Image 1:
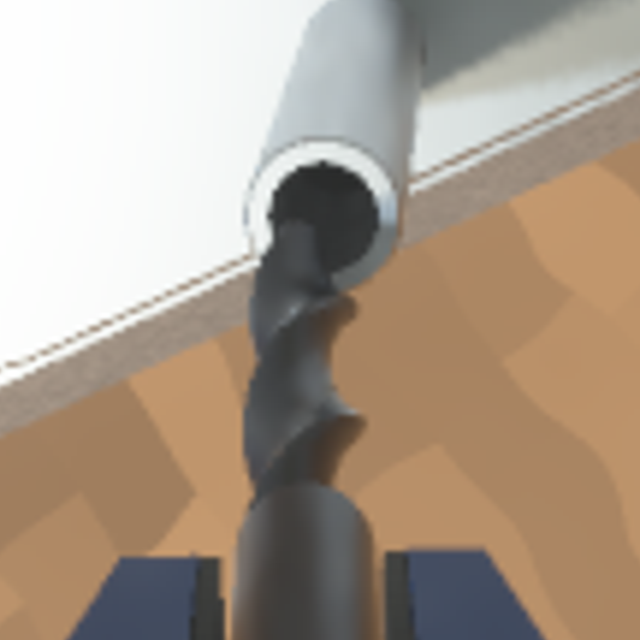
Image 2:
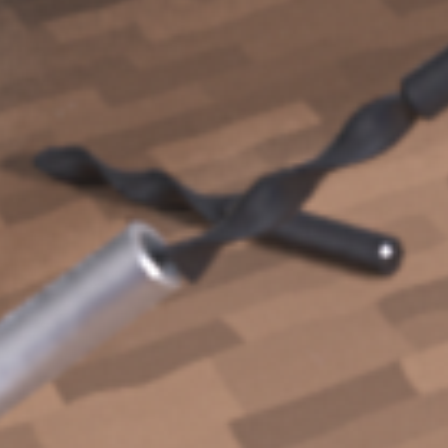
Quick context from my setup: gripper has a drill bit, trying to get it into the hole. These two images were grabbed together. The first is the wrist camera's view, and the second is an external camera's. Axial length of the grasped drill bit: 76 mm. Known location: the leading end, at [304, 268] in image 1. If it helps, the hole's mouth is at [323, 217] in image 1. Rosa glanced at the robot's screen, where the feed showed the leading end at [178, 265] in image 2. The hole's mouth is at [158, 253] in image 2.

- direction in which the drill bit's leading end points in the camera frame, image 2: [-0.82, 0.55, 0.16]
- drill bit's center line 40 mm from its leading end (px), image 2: [400, 110]
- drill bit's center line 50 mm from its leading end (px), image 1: [305, 620]
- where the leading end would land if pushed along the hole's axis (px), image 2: [169, 272]
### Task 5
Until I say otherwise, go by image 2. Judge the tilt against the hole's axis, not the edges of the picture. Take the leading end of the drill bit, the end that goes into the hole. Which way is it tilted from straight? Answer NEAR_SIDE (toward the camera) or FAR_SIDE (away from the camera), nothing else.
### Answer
NEAR_SIDE
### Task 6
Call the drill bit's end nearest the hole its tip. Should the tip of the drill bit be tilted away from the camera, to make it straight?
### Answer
Yes
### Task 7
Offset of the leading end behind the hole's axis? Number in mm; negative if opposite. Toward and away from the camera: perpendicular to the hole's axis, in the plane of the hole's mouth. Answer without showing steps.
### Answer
-1.1
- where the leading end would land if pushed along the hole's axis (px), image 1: [306, 260]
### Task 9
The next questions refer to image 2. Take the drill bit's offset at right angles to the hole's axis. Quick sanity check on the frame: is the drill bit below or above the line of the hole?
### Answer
Below
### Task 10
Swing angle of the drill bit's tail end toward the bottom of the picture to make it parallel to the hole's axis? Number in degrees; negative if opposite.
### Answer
-1.2
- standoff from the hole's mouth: 1.8 mm
